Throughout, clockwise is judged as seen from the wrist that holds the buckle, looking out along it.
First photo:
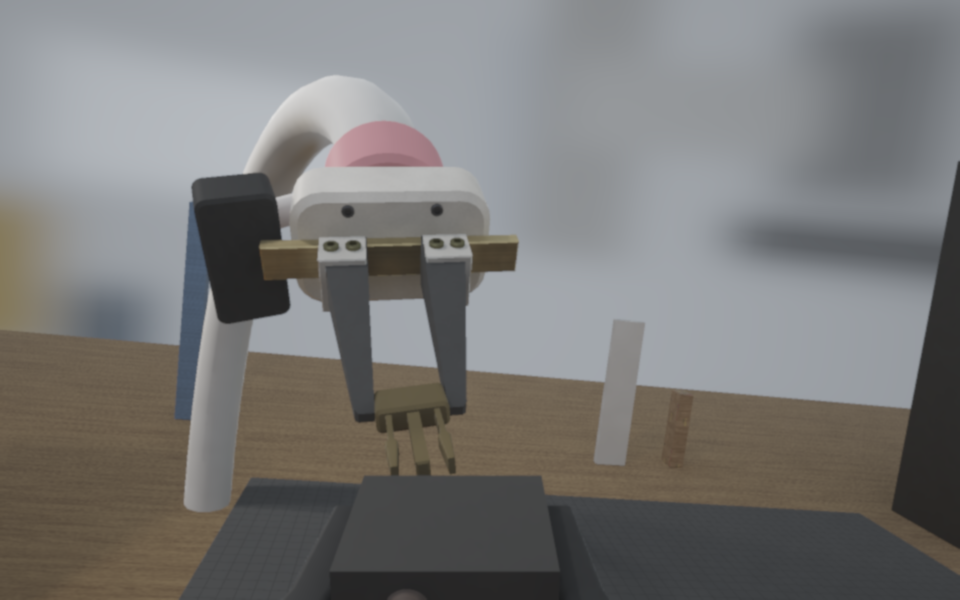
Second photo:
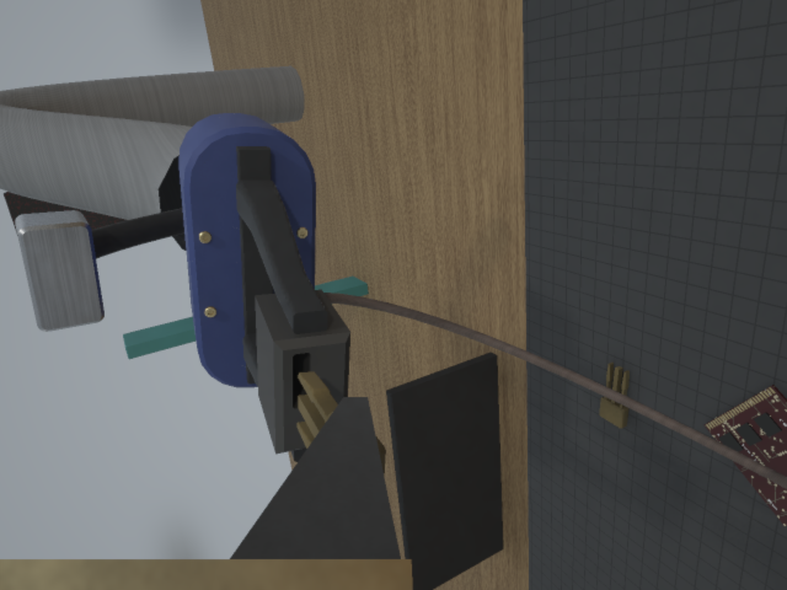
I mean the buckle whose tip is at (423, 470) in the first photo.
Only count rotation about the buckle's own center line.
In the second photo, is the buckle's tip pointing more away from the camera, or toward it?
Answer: Away
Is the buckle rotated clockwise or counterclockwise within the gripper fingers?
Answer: Clockwise
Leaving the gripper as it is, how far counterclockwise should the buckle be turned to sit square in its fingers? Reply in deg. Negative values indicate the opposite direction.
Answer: 4
